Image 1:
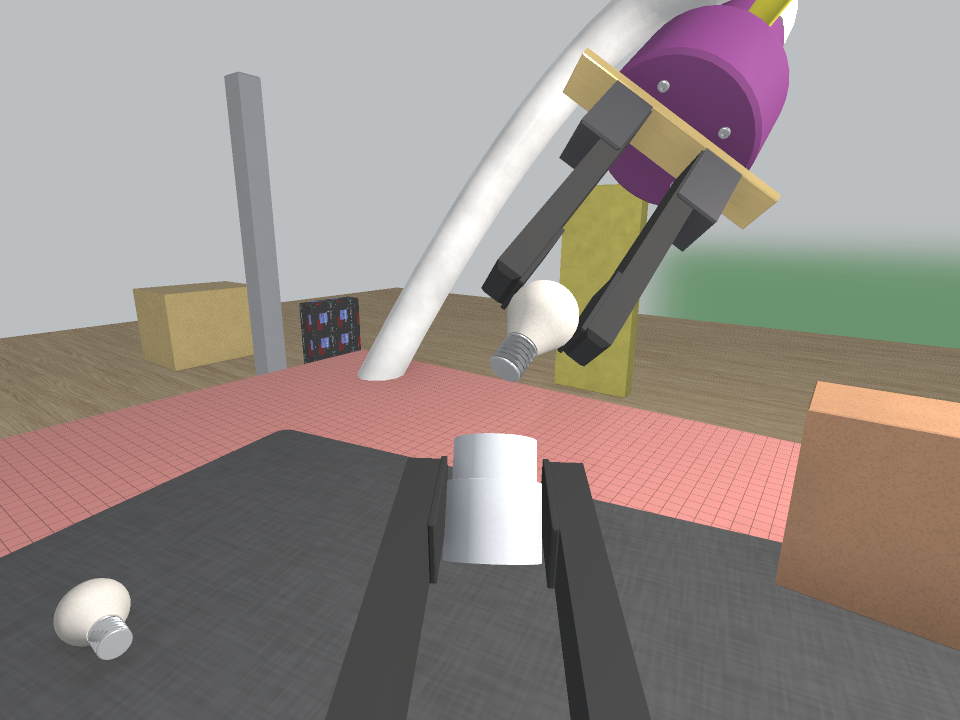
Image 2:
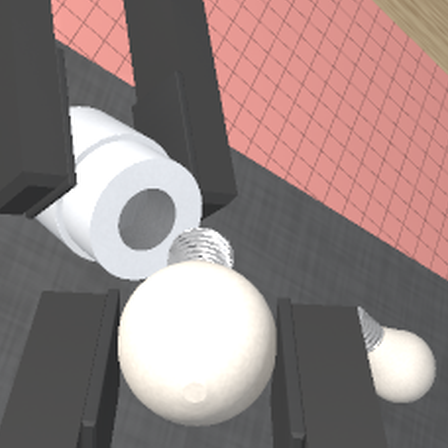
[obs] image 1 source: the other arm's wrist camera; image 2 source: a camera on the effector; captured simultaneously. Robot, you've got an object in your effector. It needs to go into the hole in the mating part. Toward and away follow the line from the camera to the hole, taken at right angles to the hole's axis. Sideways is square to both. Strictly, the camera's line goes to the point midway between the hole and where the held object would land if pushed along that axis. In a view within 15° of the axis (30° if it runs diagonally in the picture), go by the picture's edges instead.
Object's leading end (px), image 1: x=503, y=370
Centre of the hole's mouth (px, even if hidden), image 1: x=495, y=440
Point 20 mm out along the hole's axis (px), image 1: x=496, y=379
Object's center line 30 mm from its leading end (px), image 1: x=546, y=310
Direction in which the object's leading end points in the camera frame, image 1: [-0.53, 0.70, -0.47]
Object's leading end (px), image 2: x=200, y=254
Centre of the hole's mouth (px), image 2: x=147, y=219
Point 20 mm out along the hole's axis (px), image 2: x=199, y=256
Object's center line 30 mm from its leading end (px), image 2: x=196, y=353
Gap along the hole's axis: 22.8 mm
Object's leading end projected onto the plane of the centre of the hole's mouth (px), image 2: x=140, y=211
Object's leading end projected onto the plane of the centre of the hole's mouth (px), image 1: x=502, y=440
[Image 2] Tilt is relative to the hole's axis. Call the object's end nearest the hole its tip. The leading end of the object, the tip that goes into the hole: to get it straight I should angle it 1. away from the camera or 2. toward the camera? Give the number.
2
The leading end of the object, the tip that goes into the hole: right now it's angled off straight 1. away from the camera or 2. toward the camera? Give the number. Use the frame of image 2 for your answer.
1
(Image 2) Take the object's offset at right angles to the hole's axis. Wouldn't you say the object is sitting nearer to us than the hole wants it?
Yes
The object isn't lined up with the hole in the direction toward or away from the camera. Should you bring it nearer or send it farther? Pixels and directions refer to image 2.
Farther
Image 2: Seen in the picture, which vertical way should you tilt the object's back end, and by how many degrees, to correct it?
Up, 25.4°
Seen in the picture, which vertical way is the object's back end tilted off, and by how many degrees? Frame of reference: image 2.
Down, 25.4°
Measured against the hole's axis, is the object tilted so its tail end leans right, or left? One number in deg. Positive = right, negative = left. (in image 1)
29.9
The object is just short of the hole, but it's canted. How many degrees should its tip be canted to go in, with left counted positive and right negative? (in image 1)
-29.9°
